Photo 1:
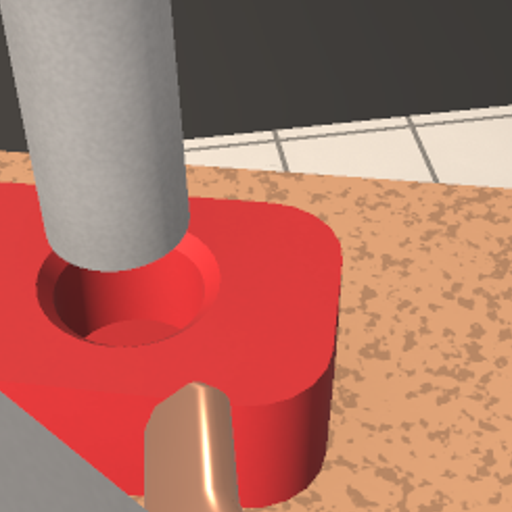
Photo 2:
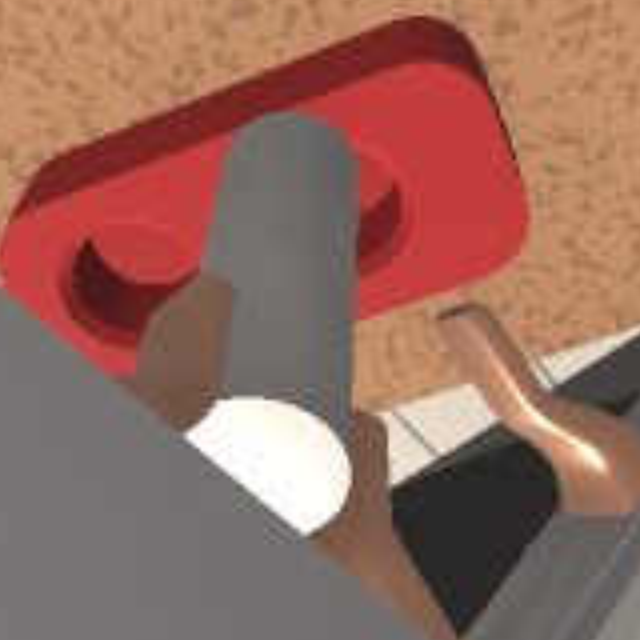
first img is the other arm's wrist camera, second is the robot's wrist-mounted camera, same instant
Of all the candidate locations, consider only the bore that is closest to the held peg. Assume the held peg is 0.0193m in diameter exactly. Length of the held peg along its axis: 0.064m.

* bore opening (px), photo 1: [127, 279]
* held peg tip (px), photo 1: [117, 220]
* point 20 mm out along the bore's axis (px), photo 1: [117, 157]
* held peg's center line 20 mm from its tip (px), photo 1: [99, 99]
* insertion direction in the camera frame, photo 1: [0.05, 0.74, 0.67]
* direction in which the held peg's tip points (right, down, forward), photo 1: [0.09, 0.72, 0.69]
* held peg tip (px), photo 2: [291, 173]
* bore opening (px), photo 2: [336, 212]
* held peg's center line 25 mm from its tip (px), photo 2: [279, 265]
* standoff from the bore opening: 1.9 mm
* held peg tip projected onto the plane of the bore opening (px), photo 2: [291, 167]
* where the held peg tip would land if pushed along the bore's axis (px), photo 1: [118, 231]
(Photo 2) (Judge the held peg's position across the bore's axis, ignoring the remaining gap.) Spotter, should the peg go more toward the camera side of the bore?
No
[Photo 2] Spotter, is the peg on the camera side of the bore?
Yes
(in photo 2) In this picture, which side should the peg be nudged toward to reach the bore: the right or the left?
It should be nudged toward the right.
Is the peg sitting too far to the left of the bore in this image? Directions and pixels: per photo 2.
Yes
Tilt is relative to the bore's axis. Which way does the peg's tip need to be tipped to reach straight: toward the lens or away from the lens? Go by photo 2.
Away from the lens, by 2°.
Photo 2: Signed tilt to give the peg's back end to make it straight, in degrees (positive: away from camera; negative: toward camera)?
-2°
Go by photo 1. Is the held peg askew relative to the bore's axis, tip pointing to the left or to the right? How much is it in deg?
2 degrees right
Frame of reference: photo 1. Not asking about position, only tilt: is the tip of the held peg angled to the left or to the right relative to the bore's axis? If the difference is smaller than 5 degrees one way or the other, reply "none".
none
